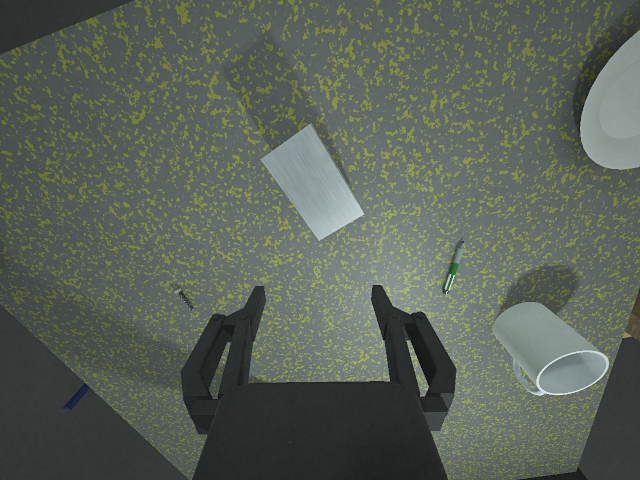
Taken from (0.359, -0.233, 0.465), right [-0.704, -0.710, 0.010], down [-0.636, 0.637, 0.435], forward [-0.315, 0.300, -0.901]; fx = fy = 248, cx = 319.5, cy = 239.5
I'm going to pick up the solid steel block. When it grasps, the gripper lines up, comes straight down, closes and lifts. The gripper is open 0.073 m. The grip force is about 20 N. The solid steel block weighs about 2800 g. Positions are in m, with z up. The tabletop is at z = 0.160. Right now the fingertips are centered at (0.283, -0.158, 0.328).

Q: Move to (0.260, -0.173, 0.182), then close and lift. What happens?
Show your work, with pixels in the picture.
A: Open fingertips: (310, 222) and (369, 221)
Their height above the table: 0.022 m
Way in: clear.
The fingers overlap it by 0.045 m from their tips.
They meet a corner or a slope.
That's too steep for friction to hold.
Answer: It slips out of the fingers as they lift.
